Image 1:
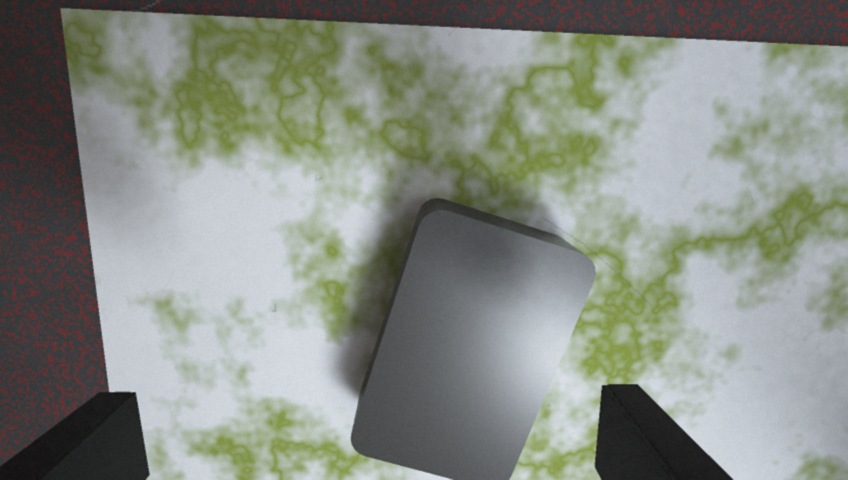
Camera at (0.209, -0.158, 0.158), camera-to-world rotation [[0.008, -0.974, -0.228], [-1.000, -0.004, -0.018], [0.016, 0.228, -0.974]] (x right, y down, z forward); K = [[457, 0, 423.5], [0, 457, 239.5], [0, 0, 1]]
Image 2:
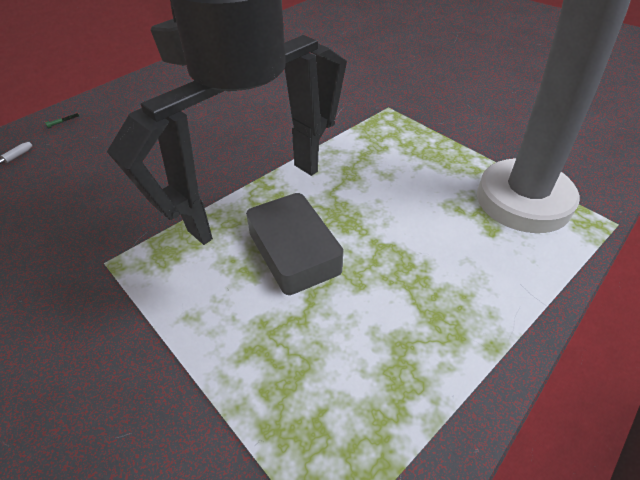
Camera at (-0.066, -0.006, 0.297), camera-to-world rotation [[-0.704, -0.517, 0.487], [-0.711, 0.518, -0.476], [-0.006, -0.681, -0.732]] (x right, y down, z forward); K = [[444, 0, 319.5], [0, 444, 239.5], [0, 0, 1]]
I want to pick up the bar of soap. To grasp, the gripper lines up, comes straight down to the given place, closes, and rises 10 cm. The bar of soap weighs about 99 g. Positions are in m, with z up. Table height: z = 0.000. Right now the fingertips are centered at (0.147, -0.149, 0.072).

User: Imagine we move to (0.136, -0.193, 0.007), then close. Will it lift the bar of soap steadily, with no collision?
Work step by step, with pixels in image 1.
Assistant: Open fingertips: (381, 344) and (648, 340)
Their height above the table: 0.007 m
Way in: a finger hits the bar of soap at (375, 357).
Answer: No

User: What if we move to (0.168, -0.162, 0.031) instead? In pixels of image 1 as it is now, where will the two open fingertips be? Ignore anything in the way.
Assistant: (263, 281) and (594, 277)
